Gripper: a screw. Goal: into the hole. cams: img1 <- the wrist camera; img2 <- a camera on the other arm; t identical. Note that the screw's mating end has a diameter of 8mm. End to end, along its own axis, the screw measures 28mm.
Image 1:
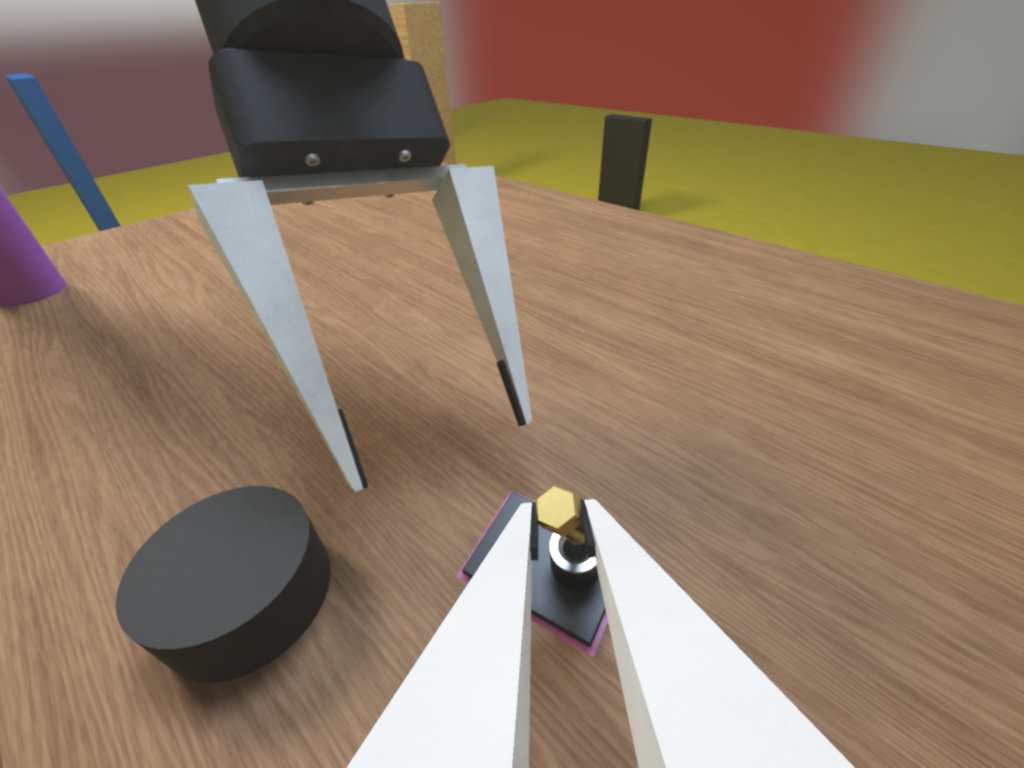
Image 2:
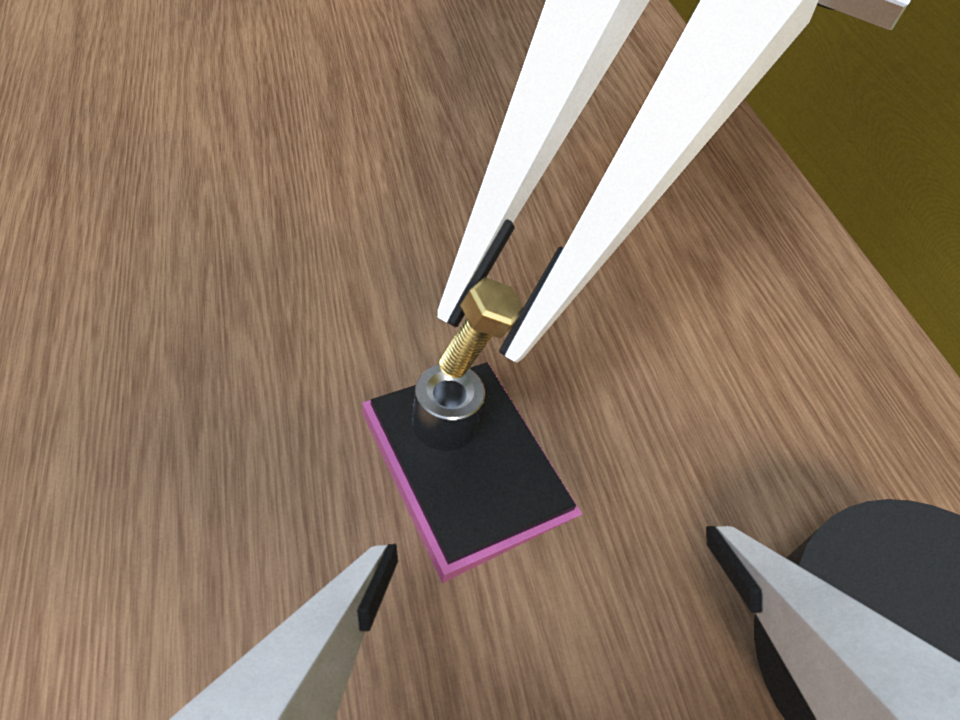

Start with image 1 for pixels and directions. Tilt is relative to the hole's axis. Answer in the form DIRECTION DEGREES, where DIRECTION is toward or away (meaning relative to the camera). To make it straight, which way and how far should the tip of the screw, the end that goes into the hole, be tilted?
toward 11
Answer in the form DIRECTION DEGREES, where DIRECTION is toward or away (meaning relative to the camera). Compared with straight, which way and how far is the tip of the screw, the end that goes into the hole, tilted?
away 11
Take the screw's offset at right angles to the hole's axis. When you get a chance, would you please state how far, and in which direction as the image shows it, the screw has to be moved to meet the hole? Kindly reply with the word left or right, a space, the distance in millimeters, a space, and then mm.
left 0.7 mm
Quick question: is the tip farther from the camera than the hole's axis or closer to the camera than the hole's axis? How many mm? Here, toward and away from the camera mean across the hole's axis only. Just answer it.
Farther, 0.1 mm
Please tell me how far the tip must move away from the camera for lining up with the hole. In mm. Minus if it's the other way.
-0.1
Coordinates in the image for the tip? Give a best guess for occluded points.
[577, 533]
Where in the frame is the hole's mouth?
[575, 546]
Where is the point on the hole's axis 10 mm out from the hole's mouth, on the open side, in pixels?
[575, 533]
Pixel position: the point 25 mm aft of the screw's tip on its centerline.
[558, 510]
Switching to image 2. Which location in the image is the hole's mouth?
[450, 389]
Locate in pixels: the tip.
[451, 366]
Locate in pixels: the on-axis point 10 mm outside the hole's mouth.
[454, 367]
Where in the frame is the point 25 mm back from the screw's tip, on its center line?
[493, 307]
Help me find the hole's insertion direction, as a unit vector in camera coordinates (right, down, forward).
[-0.13, 0.62, 0.77]
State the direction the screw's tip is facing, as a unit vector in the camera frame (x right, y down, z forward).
[-0.42, 0.57, 0.70]
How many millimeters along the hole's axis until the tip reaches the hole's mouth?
9.6 mm
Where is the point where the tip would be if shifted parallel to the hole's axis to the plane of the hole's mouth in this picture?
[448, 388]
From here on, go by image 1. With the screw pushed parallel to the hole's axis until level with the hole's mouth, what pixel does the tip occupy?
[577, 545]
